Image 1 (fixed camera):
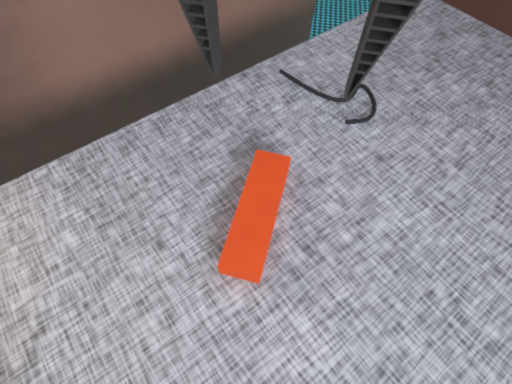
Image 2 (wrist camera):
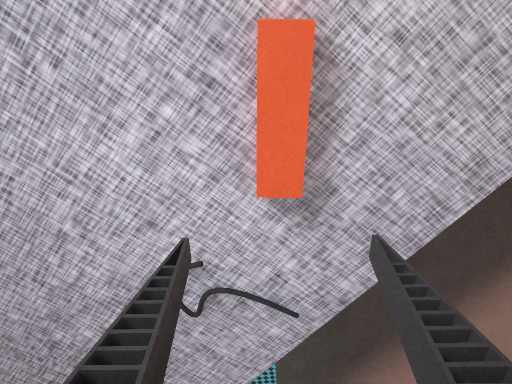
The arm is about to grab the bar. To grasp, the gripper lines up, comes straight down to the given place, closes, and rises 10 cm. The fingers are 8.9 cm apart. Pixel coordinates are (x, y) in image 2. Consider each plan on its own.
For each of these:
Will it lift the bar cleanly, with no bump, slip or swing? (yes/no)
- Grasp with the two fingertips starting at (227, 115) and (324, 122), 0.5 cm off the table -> yes
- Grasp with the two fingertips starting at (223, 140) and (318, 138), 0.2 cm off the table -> yes
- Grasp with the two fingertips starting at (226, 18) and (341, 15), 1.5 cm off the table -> yes
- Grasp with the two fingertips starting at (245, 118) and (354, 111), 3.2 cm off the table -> no
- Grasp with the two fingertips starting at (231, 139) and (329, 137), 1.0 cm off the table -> yes
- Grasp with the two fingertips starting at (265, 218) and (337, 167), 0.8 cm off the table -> no
